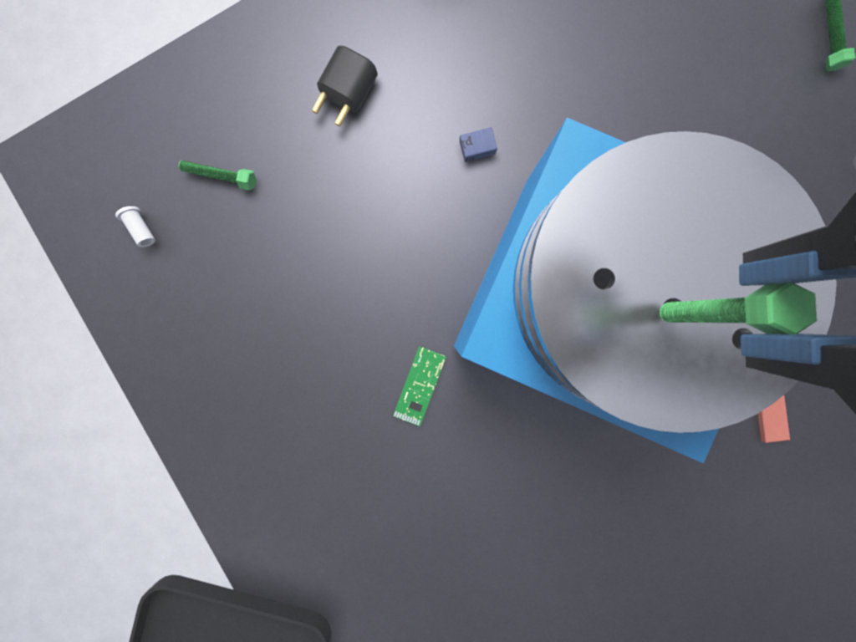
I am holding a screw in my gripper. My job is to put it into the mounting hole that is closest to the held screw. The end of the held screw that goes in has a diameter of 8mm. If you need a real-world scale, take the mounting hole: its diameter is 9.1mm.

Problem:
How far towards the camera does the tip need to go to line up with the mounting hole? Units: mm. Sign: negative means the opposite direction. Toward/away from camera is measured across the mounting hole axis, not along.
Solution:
-5.0

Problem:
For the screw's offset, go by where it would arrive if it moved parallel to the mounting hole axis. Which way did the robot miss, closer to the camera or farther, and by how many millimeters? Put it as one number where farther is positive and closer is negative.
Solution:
-5.0 mm

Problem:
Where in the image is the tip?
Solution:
(668, 312)

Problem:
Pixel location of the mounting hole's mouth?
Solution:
(673, 308)

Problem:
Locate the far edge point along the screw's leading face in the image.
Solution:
(678, 312)

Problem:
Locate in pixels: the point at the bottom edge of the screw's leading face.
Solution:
(669, 322)

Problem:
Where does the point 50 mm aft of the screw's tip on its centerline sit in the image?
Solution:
(783, 309)

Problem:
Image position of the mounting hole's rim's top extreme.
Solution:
(672, 297)

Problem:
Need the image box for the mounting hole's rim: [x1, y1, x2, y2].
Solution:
[662, 297, 684, 319]

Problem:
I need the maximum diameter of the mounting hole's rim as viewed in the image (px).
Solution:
22 px

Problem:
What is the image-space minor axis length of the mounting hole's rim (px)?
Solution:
22 px

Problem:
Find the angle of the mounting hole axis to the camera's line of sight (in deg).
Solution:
32 degrees

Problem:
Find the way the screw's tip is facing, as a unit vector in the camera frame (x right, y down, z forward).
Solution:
[0.02, 0.00, 1.00]

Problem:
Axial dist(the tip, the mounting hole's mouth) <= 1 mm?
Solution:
No

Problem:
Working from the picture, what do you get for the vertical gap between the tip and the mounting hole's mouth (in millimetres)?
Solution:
5.2 mm

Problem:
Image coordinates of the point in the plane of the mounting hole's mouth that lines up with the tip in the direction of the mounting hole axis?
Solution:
(661, 312)

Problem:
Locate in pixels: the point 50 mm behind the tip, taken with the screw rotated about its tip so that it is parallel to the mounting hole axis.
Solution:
(783, 307)
